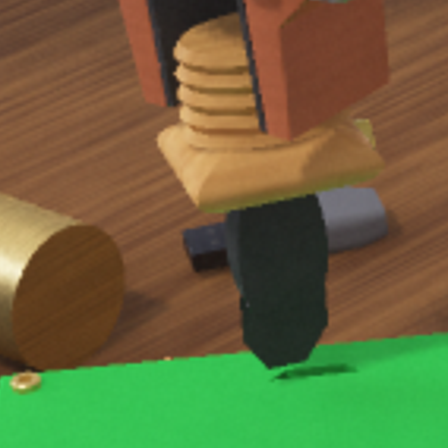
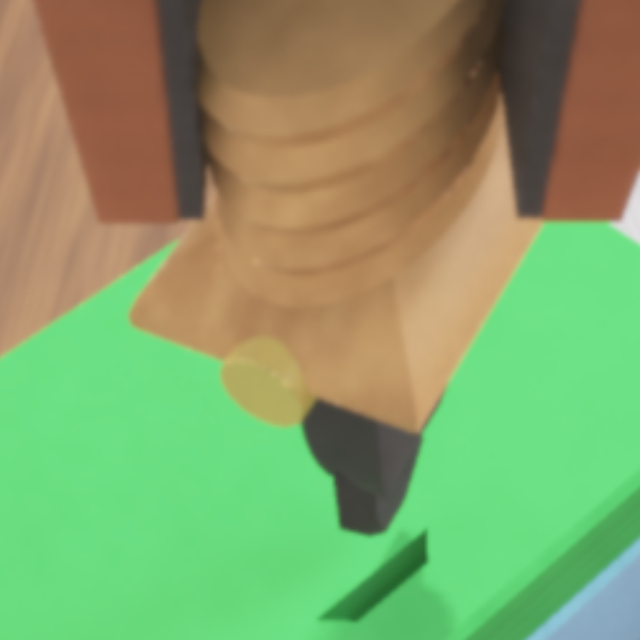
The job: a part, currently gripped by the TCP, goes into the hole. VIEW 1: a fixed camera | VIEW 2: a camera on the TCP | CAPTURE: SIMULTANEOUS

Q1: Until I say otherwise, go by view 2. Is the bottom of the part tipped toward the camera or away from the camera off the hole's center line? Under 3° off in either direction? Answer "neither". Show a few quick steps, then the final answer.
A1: Bottom at x=390, y=513
50 mm back along its center line: x=362, y=124
If it were straight, that would be at x=400, y=110
The difference has a component of 13.6 px toward the camera
At about 9.51 px/mm, that's 13.6 / 9.51 = 1.4 mm
Its top leans asin(1.4 / 50) = 2° that way, so its bottom points away from the camera
Answer: neither
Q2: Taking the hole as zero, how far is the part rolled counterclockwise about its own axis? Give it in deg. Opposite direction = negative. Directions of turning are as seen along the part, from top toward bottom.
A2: 19
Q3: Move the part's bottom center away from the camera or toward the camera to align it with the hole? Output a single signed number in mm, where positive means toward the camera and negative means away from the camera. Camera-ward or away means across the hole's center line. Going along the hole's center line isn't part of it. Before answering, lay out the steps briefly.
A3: View 2: bottom at x=390, y=513, hole at x=382, y=582
View 1: bottom at x=286, y=364, hole at x=315, y=371
Let g be the gap along the axis, d the offset away from view 2's camera, and s the offset to the right in view 2
s ≈ 0.7 mm
In view 2 it looks 6.9 mm out along the axis: 0.53 g + 0.85 d = 6.9
In view 1 it looks 1.9 mm out along the axis: 0.87 g - 0.32 d + 0.38 s = 1.9
Solving: g = 4.0 mm, d = 5.7 mm
Answer: 5.7
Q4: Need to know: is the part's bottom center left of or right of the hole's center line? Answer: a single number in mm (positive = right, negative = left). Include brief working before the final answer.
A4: Bottom at x=390, y=513, hole at x=382, y=582
Gap along the axis ≈ 4.0 mm
Pushed straight in, it lands at x=390, y=535
Its miss has a component of 6.5 px right
Scale that way ≈ 9.82 px/mm
Offset = 6.5 / 9.82 = 0.7 mm
Answer: 0.7
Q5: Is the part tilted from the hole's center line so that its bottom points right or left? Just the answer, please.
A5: Right
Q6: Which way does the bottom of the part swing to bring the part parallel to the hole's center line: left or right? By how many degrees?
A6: 3° left
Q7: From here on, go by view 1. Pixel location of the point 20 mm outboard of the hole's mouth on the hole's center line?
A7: x=301, y=269
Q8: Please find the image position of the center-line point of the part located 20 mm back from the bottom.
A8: x=278, y=261
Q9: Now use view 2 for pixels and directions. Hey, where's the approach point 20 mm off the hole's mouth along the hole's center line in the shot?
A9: x=384, y=463
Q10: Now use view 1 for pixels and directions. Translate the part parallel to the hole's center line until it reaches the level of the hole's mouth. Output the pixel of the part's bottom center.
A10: x=289, y=384
